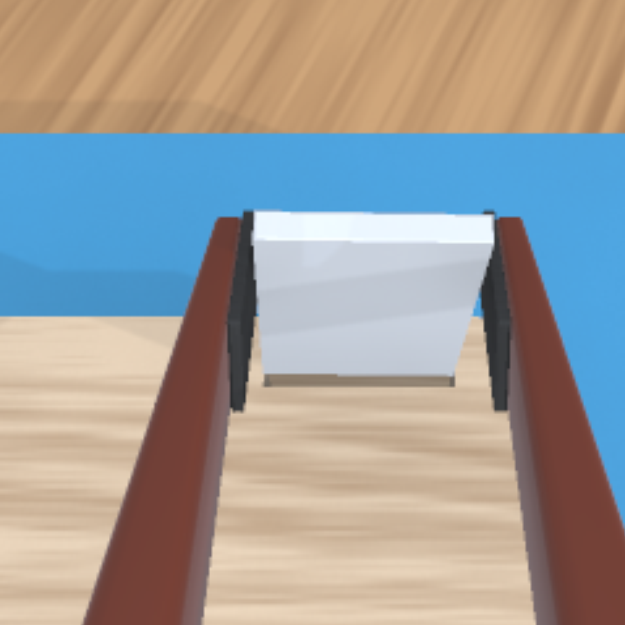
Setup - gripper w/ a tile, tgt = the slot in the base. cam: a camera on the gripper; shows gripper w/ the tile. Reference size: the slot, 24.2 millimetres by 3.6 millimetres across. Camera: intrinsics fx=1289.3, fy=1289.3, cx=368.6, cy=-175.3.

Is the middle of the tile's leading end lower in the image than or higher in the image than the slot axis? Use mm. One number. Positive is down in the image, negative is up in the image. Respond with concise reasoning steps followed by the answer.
Leading end at (358, 363), slot at (359, 371)
Gap along the axis ≈ 4.0 mm
Pushed straight in, it lands at (358, 371)
Its miss has a component of 0.0 px down in the image
Scale that way ≈ 8.28 px/mm
Offset = 0.0 / 8.28 = 0.0 mm
So: 0.0
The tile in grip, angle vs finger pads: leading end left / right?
left
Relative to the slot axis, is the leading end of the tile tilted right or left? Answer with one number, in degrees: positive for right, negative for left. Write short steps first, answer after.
Leading end at (358, 363)
30 mm back along its center line: (368, 277)
If it were straight, that would be at (356, 282)
The difference has a component of 11.6 px right
At about 9.42 px/mm, that's 11.6 / 9.42 = 1.2 mm
Its rear end leans asin(1.2 / 30) = 2° that way, so its leading end points left
So: -2
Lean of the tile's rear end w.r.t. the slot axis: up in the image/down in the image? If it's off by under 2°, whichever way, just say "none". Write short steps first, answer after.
Leading end at (358, 363)
30 mm back along its center line: (368, 277)
If it were straight, that would be at (356, 282)
The difference has a component of 5.2 px up in the image
At about 9.48 px/mm, that's 5.2 / 9.48 = 0.5 mm
Its rear end leans asin(0.5 / 30) = 1° that way, so its leading end points down in the image
So: none
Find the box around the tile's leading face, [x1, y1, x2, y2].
[262, 349, 452, 376]
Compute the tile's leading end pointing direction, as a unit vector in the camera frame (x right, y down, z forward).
[-0.04, 0.63, 0.78]
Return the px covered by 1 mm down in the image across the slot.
8.3
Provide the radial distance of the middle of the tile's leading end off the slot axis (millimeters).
0.1
